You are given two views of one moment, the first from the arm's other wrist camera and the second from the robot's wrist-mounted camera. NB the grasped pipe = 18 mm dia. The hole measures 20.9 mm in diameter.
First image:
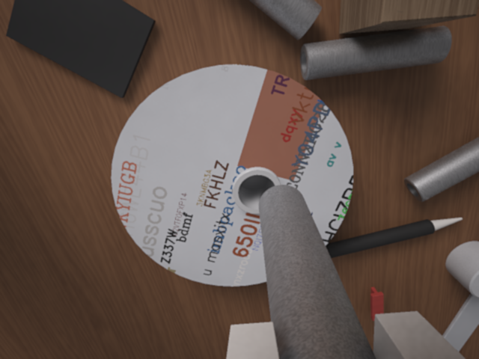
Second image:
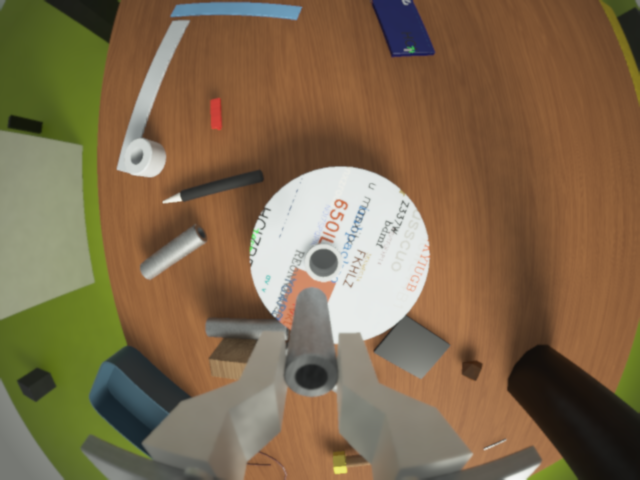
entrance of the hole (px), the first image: (257,192)
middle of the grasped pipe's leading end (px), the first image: (281,205)
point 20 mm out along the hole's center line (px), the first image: (261,210)
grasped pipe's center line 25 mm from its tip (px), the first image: (292,244)
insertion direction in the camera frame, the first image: [-0.03, -0.39, 0.92]
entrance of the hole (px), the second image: (323,262)
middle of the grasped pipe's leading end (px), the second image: (311,302)
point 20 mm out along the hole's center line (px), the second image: (323,269)
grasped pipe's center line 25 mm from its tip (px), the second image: (311,320)
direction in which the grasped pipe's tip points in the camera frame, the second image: [-0.03, -0.13, 0.99]
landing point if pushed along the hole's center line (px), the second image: (314,281)
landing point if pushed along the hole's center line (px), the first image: (267,167)

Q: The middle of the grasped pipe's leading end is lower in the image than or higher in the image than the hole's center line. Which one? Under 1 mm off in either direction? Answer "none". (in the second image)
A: lower

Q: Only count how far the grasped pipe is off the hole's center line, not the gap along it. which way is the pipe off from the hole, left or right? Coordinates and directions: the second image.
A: left

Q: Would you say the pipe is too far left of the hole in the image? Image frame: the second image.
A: Yes

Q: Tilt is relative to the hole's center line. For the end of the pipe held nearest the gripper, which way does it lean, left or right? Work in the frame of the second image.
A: right

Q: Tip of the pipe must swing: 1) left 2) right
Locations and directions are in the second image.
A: 2

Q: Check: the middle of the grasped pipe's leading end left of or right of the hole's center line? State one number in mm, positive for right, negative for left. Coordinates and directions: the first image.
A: 9.0
